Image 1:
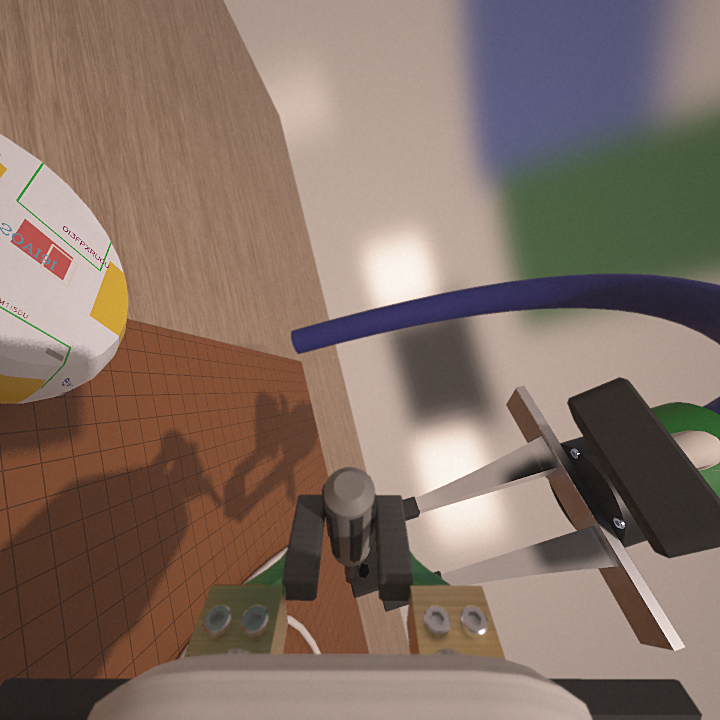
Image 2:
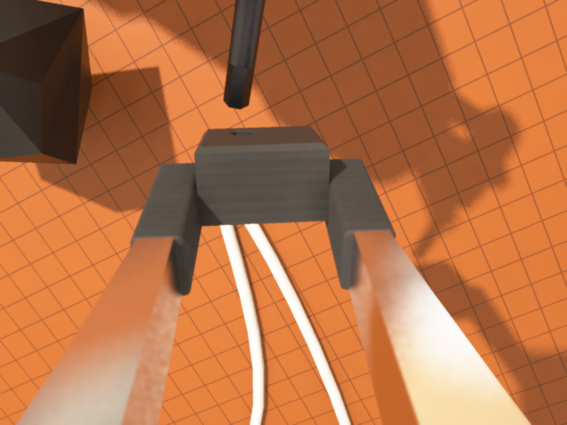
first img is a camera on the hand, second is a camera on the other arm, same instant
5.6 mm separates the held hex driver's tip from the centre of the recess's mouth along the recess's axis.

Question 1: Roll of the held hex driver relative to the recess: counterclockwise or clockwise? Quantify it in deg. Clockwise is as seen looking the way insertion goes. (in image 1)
5° clockwise

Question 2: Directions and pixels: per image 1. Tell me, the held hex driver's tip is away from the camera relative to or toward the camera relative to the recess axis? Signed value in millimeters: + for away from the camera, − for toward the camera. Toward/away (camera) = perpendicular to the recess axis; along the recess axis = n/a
4.2

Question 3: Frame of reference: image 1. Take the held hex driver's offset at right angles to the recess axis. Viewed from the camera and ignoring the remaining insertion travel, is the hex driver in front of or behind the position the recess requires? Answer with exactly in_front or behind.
behind

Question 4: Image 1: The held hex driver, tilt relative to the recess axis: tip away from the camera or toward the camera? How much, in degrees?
17° away

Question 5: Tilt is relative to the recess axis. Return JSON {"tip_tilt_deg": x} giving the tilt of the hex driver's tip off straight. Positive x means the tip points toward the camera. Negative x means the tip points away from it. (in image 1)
{"tip_tilt_deg": -17}

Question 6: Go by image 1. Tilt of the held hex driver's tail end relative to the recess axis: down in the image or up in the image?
up

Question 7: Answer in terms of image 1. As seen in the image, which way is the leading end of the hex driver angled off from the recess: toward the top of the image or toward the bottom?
bottom

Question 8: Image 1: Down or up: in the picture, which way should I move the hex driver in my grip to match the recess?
up

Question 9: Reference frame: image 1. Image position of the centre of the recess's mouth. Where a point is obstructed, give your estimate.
(362, 570)

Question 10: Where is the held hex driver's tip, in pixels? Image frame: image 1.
(351, 577)

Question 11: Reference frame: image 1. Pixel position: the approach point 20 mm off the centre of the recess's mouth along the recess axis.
(350, 571)

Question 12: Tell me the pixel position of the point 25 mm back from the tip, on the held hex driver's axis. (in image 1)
(350, 559)

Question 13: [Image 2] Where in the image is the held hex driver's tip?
(235, 104)

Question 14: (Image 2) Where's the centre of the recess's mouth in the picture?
(242, 132)

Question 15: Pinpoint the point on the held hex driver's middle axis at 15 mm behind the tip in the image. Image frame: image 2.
(245, 39)

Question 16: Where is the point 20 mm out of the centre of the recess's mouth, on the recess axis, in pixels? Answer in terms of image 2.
(238, 37)

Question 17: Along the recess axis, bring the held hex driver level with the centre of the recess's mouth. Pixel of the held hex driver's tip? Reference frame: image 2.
(237, 129)

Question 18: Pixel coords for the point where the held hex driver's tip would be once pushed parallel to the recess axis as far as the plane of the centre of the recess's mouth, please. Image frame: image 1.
(354, 577)

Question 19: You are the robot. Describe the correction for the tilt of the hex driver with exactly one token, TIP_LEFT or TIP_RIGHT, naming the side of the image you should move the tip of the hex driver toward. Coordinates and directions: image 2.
TIP_RIGHT

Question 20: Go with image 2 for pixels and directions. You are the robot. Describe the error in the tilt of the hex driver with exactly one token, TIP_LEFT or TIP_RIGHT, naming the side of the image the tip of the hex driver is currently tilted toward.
TIP_LEFT
